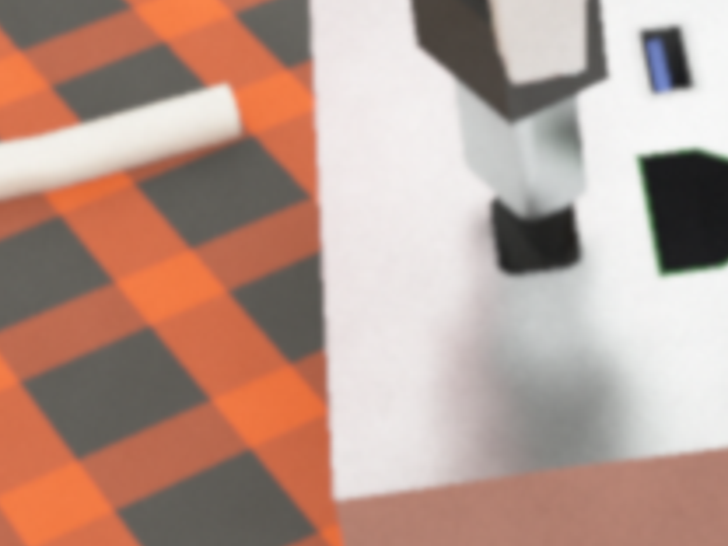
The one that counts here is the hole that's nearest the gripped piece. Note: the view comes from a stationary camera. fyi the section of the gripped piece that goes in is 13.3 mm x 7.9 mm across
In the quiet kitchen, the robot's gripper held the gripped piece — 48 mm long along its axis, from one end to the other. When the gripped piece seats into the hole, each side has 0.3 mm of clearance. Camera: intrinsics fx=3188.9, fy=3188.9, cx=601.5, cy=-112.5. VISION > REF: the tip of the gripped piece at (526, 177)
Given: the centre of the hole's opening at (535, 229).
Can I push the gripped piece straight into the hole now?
No. Turn the gripped piece 28.2° clockwise, as seen from its tail end. Move the gripped piece 0.41 cm towards the camera. Then guide it straight in.
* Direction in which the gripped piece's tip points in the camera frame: [0.09, 0.85, 0.52]
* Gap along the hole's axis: 0.33 cm
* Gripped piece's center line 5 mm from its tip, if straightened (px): (521, 137)
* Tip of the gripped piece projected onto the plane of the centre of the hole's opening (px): (529, 204)
